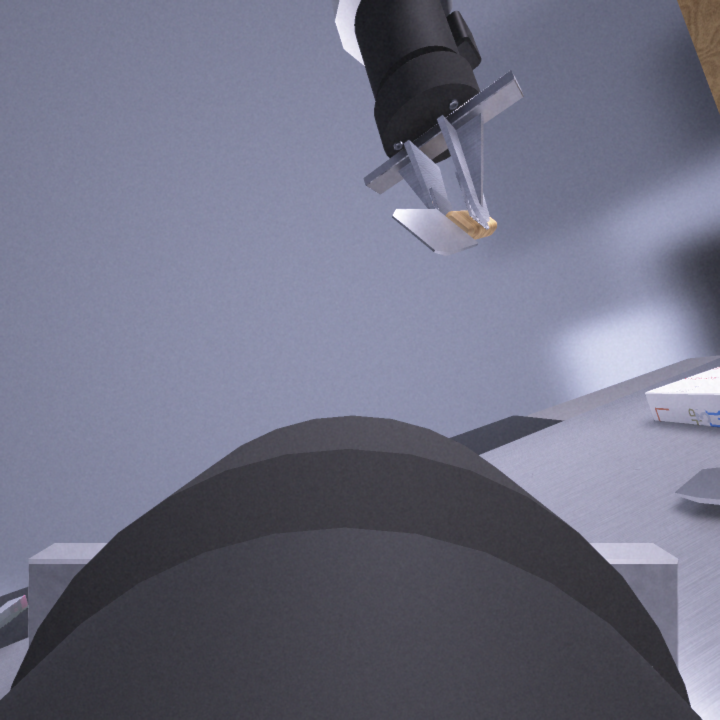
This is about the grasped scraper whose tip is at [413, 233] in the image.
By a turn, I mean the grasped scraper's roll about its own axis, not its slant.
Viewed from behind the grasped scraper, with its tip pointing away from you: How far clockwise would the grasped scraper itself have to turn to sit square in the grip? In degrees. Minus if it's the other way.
-26
